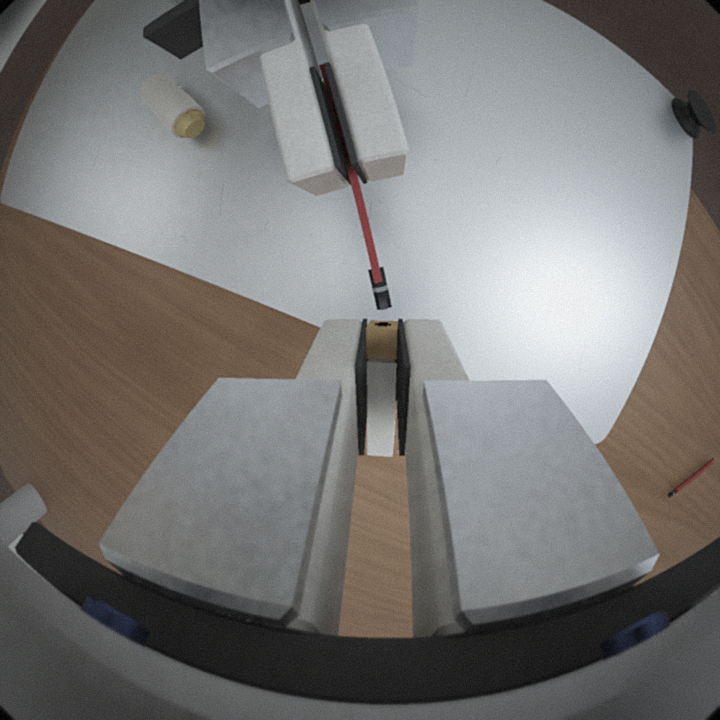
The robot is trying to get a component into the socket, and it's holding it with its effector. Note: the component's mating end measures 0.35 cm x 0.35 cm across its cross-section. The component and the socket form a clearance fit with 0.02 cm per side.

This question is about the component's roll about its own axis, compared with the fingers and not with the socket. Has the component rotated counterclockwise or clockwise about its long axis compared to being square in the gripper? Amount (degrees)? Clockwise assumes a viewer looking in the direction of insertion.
Can't tell exactly from this view: somewhere between 22.0° clockwise and 8.0° counterclockwise. A closer look or another angle would help.

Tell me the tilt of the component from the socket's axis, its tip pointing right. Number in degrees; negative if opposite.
12.2

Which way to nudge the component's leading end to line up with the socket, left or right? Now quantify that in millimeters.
0 mm

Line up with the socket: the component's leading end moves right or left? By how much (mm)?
0 mm

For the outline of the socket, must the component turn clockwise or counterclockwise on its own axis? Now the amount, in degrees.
Unclear from this view: somewhere between 22.0° clockwise and 9.0° counterclockwise. A closer look or another angle would help.

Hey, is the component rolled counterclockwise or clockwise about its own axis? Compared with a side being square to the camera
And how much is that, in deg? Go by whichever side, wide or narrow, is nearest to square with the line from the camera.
Can't tell exactly from this view: probably between 30.0° clockwise and 1.0° counterclockwise. I'd look again from closer, or from another side.

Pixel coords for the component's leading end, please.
(384, 308)

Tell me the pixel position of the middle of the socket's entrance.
(382, 324)

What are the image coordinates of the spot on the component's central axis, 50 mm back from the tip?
(334, 104)

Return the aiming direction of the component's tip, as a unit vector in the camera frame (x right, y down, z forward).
[0.23, 0.91, 0.34]

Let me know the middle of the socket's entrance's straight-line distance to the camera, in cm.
7.4 cm

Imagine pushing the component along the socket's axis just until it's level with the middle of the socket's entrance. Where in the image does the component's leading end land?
(384, 325)

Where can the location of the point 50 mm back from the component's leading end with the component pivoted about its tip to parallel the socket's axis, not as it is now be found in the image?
(381, 96)

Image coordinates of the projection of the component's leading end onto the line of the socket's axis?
(382, 306)

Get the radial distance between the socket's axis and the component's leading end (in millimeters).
1 mm

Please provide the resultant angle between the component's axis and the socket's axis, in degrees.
12.2°
